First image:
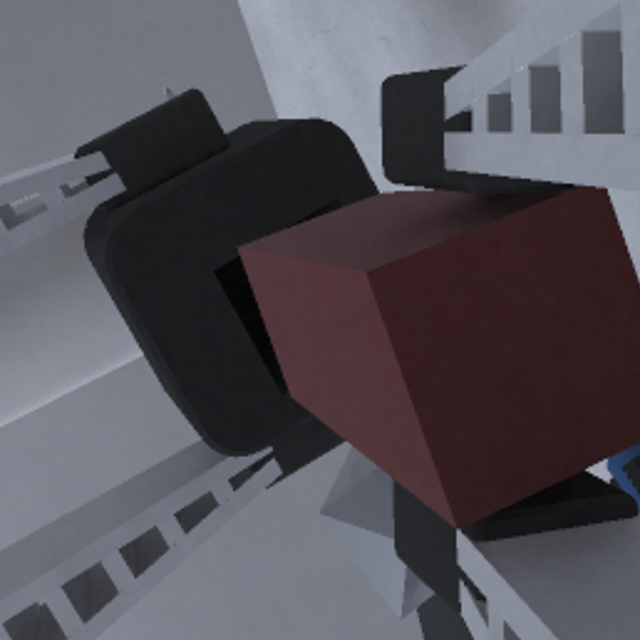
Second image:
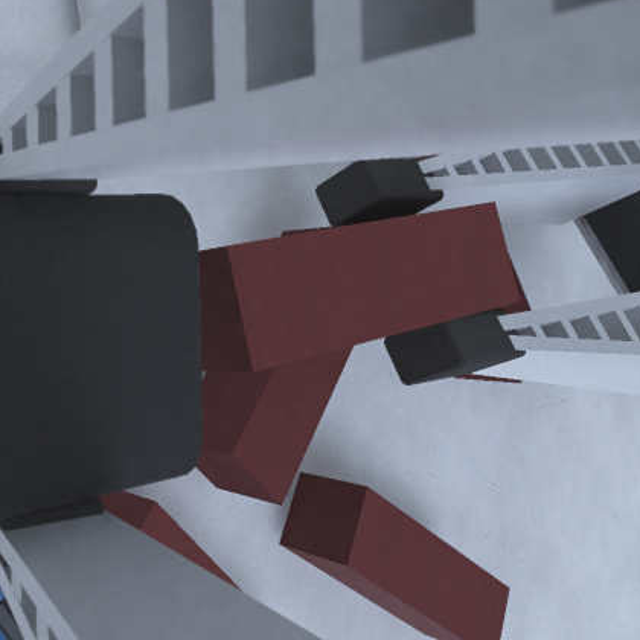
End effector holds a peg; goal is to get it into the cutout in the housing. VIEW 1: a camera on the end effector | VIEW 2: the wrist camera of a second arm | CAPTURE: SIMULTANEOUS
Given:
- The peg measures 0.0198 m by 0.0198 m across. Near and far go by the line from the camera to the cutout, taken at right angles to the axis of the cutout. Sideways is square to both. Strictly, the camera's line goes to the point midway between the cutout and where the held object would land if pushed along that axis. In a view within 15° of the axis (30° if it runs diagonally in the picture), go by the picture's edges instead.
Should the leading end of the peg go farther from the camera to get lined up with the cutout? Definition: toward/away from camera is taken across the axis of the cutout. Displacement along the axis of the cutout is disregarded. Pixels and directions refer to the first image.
yes
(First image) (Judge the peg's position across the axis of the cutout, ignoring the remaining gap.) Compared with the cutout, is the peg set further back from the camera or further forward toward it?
Further forward
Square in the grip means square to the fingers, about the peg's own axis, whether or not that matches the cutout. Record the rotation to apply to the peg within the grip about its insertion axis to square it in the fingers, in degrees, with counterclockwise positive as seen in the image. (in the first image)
-17.3°
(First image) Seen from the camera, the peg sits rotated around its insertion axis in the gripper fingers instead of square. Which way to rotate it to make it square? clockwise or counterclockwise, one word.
clockwise
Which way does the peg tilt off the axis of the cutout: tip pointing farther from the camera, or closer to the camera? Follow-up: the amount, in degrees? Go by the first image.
5.0° farther
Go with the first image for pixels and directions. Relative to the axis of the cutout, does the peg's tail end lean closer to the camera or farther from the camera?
closer
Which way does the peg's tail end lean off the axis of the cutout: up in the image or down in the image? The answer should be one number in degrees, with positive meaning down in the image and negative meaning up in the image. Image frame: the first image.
-1.5
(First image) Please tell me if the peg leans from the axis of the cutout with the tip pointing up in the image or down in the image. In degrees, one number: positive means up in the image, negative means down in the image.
-1.5
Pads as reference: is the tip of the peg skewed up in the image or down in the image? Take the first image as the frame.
down
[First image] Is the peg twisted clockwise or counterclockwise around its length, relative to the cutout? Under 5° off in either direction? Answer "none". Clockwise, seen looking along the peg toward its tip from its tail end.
clockwise
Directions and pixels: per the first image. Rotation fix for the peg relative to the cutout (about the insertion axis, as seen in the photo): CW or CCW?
CCW
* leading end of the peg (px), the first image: (337, 292)
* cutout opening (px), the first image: (310, 295)
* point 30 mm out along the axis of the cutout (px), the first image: (374, 326)
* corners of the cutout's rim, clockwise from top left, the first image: (212, 271), (338, 197), (402, 318), (282, 395)
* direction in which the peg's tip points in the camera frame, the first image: [-0.30, 0.07, 0.95]
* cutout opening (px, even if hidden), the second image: (102, 342)
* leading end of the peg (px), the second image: (198, 311)
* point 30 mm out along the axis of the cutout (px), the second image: (244, 325)
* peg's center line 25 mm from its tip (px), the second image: (305, 289)
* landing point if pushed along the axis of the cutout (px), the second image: (102, 321)
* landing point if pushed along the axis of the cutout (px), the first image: (299, 276)
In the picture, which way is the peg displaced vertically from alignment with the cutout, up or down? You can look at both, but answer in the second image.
Up
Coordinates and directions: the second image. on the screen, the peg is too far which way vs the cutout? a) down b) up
b
